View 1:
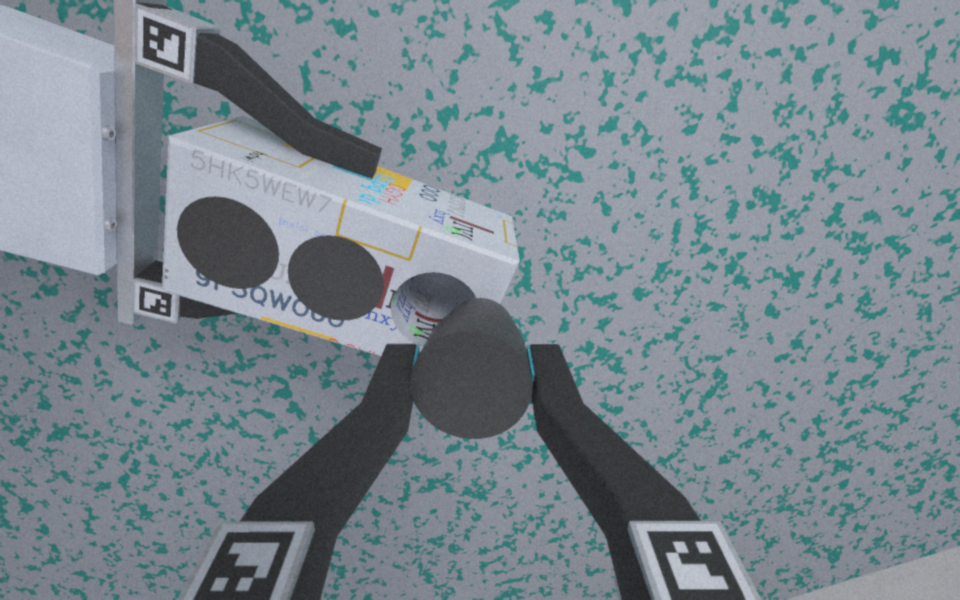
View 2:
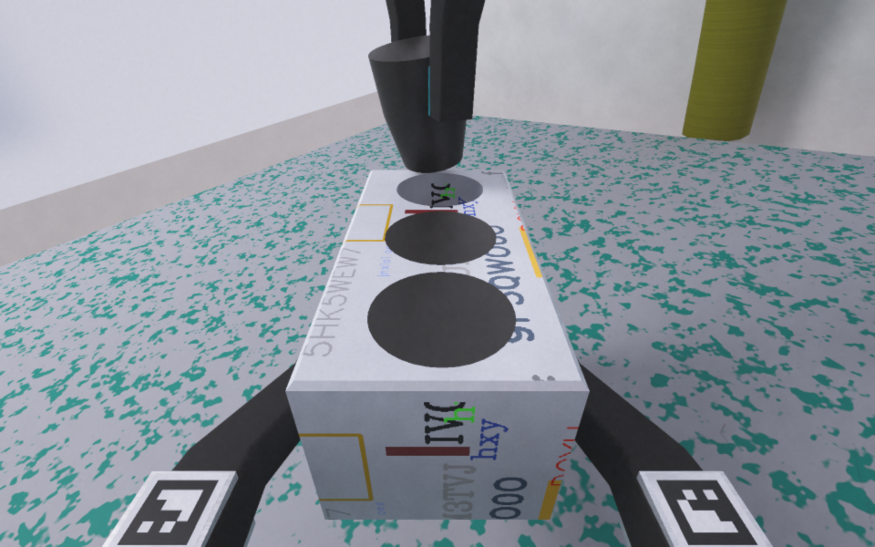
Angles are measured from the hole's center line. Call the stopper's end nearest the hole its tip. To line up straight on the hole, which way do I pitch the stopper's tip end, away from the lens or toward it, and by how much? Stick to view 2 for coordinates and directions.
Toward the lens, 6.7°
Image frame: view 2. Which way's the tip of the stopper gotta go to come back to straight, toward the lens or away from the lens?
Toward
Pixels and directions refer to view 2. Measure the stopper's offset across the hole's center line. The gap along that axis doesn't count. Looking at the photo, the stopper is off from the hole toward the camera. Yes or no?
No
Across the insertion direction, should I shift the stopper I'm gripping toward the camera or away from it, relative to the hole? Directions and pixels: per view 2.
I should shift it toward the camera.
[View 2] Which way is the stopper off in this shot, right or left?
It's off to the left.
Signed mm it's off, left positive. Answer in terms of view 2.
2.6 mm
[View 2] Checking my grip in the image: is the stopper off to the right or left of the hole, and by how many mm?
Left, 2.6 mm
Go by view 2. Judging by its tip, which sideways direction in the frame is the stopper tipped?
Right
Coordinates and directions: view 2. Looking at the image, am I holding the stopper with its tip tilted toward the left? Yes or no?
No
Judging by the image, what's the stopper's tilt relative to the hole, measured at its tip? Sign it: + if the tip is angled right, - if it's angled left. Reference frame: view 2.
7.6°
